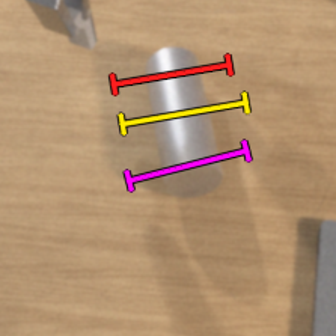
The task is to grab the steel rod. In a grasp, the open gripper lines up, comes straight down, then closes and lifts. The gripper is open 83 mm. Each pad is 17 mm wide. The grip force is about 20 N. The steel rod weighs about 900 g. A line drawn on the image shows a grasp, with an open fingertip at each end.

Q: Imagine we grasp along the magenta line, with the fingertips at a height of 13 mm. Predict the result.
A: It swings in the fingers, since they grip too far from its center of mass.
